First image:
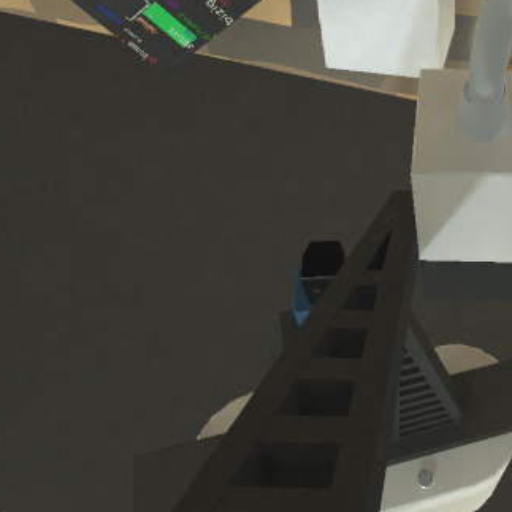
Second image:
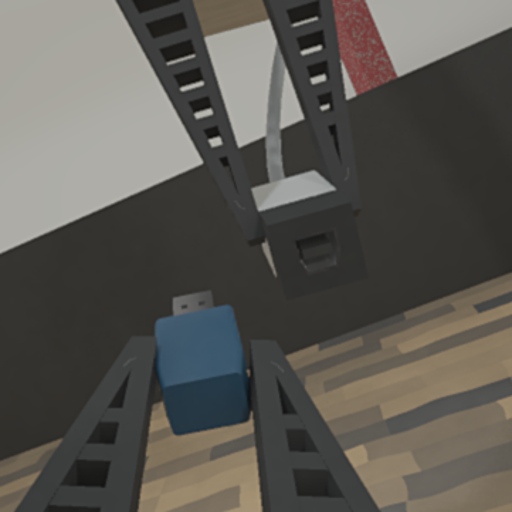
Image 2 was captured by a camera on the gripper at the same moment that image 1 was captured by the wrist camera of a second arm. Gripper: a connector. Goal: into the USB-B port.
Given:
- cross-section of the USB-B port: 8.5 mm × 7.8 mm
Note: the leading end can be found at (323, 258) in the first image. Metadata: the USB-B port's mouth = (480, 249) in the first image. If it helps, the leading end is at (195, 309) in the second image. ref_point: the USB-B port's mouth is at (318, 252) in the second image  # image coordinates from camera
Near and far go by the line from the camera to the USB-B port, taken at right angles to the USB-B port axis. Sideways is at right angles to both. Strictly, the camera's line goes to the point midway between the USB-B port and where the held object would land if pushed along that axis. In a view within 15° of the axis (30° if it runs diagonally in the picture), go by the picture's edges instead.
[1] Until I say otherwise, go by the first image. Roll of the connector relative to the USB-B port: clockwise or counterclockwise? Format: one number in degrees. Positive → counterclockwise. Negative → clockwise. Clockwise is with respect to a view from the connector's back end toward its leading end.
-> -4
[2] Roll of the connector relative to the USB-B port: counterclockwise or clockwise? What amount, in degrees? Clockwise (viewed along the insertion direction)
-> Clockwise, 4°
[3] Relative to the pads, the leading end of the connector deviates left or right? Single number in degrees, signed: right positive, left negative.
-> -4
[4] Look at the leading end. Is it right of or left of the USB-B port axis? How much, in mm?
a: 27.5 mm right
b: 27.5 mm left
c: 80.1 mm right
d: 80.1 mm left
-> b
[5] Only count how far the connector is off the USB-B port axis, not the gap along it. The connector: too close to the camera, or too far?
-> Too far
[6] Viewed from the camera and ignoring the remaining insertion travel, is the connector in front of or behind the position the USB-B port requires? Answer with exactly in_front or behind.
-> behind
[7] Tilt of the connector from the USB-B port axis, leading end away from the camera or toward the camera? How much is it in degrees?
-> Toward, 2°
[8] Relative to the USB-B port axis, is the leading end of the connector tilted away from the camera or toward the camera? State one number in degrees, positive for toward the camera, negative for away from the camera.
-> +2
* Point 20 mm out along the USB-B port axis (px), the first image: (479, 299)
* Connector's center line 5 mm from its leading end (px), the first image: (327, 270)
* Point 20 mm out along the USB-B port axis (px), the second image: (341, 283)
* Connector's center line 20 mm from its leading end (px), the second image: (200, 356)
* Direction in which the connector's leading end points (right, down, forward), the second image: [-0.01, -0.27, 0.96]
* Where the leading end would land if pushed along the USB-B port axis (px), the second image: (193, 294)
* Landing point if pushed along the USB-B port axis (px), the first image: (316, 236)
